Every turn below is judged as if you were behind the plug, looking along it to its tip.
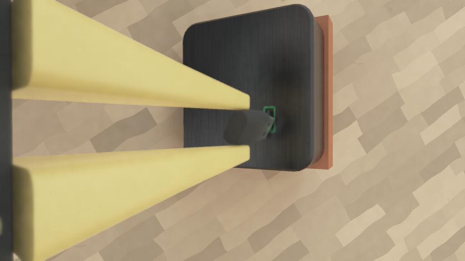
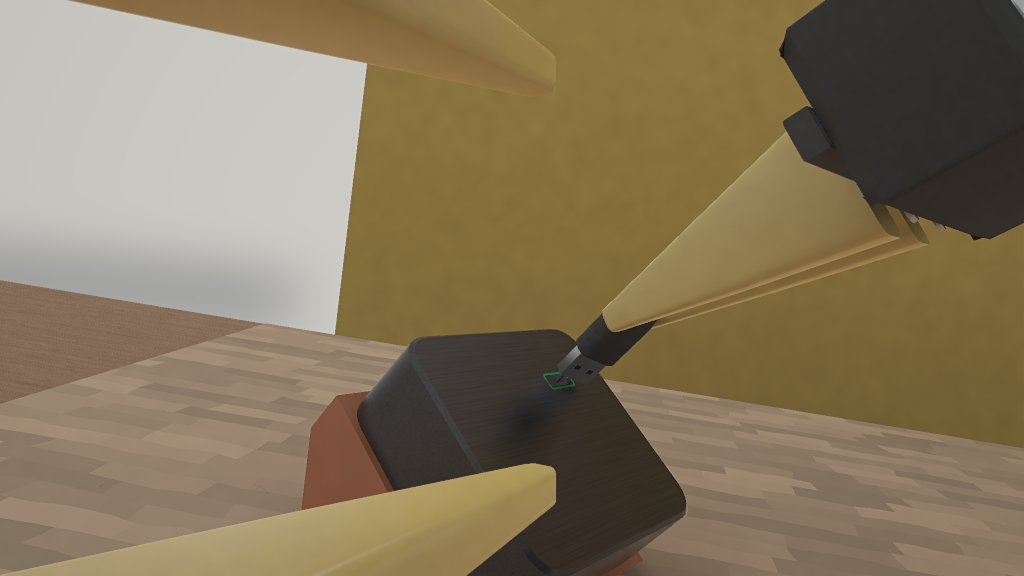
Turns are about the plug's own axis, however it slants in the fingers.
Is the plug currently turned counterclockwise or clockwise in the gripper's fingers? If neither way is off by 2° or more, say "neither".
Clockwise

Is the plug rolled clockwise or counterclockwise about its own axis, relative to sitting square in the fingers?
Clockwise
